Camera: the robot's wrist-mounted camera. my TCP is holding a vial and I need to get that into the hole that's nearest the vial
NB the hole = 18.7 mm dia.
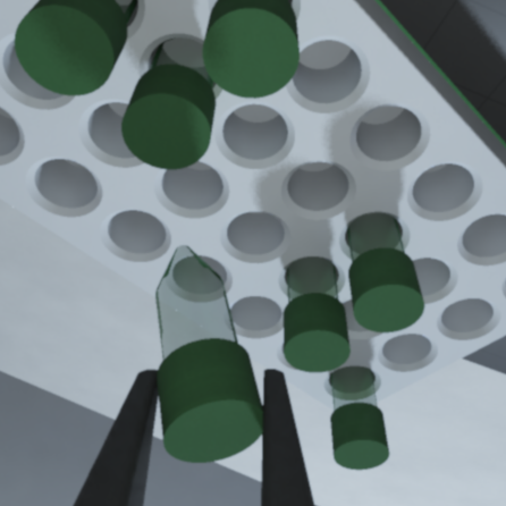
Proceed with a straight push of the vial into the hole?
No. Swing the vial's tail end 13 deg to the left and 3 deg away from the viewer, pivoting on its tip. Shift the vial 1 mm away from the viewer. Then guide it straight in.
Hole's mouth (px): [191, 189]
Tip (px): [182, 251]
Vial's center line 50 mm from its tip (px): [213, 419]
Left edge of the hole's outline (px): [160, 184]
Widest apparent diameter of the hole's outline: 62 px
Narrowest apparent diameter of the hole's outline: 49 px
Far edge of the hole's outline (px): [187, 213]
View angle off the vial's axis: 42 deg
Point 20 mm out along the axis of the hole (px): [183, 233]
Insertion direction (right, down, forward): [0.00, -0.59, 0.81]
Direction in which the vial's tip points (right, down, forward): [-0.24, -0.57, 0.79]
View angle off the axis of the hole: 38 deg
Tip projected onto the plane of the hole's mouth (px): [194, 186]
